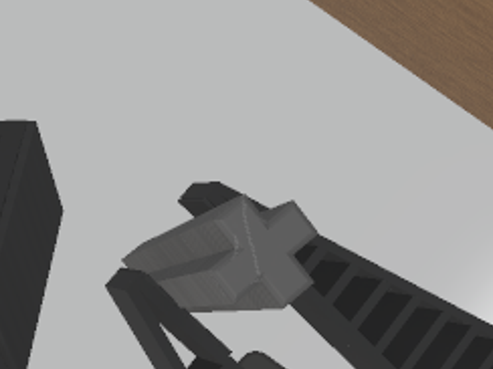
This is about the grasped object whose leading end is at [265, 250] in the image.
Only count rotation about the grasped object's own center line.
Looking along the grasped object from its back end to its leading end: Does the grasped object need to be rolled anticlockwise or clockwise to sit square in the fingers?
clockwise
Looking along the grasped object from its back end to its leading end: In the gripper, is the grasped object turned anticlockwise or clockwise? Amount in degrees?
anticlockwise, 11°
